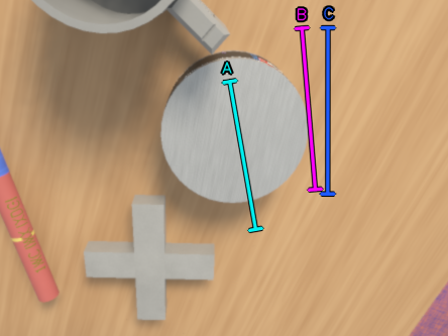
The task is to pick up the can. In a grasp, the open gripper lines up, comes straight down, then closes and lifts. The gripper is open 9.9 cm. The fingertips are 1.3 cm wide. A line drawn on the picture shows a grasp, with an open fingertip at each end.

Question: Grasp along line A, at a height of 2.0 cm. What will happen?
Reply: A finger hits the can on the way in.
